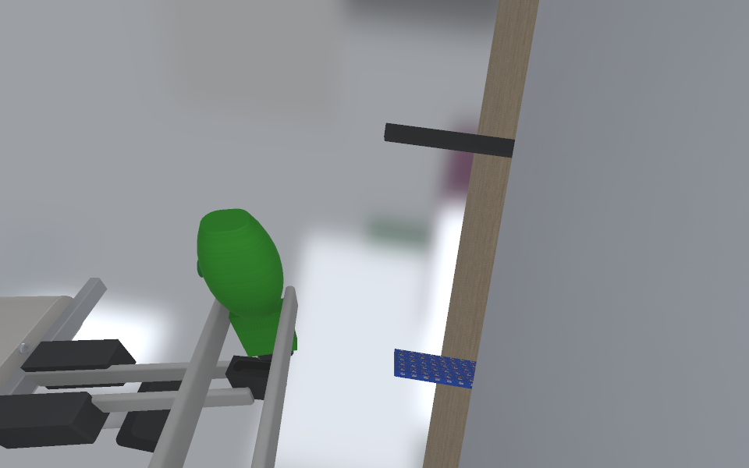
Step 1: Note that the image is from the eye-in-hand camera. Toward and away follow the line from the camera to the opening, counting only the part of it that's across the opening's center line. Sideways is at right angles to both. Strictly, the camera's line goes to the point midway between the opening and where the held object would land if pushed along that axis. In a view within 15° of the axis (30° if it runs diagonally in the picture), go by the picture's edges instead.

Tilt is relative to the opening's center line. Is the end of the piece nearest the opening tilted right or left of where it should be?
right
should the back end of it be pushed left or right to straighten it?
right
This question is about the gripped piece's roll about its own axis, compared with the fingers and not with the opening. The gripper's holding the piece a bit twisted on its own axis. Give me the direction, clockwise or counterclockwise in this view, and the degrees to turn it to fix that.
Clockwise, 6.4°
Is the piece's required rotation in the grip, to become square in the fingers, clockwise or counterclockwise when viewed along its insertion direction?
Clockwise
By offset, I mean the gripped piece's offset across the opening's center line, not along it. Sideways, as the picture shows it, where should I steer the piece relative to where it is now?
Further left
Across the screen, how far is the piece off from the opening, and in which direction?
11.0 mm to the right
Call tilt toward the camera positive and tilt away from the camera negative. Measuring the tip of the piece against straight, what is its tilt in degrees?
-3.1°
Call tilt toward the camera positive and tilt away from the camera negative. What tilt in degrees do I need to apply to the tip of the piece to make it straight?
+3.1°
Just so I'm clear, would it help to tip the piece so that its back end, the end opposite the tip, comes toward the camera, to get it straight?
No
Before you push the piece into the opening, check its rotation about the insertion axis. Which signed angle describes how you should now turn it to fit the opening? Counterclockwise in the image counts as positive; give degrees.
-14.8°
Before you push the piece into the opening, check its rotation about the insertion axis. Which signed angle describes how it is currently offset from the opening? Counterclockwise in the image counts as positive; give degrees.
+14.8°
